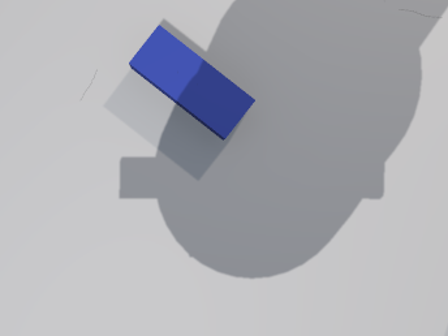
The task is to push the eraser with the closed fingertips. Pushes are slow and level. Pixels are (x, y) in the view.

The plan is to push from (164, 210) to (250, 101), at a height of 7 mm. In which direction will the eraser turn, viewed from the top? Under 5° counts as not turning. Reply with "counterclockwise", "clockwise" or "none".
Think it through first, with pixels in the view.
In the view, it goes mostly up.
The center of mass is at (191, 83).
The push's line passes right of the center of mass.
Pushing up, right of the center of mass, turns it counterclockwise.
Answer: counterclockwise
